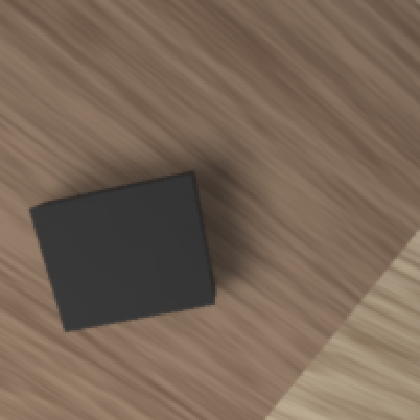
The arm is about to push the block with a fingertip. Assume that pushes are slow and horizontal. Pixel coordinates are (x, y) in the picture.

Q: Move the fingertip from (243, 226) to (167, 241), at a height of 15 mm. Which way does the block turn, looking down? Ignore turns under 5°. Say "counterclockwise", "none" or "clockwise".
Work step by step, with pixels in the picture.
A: In the picture, it goes mostly left.
The center of mass is at (128, 252).
The push's line passes through the center of mass.
Pushing left, through the center of mass, slides it with almost no turn.
Answer: none
